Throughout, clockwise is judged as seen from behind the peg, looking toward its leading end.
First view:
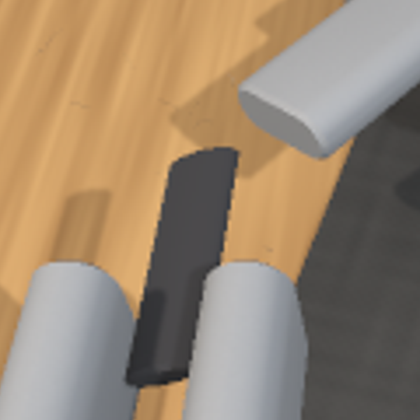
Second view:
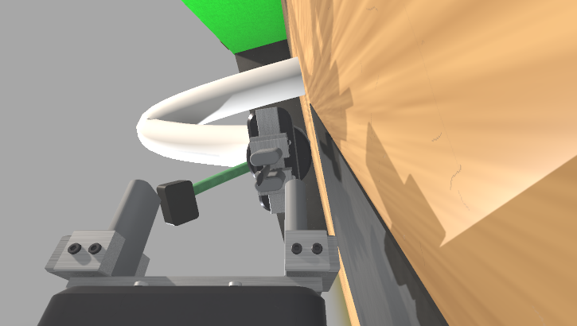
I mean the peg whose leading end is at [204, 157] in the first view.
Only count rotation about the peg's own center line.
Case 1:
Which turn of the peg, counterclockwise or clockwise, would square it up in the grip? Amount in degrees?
Clockwise, 22°
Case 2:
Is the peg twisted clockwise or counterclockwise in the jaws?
Counterclockwise
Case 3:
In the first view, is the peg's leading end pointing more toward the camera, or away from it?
Away
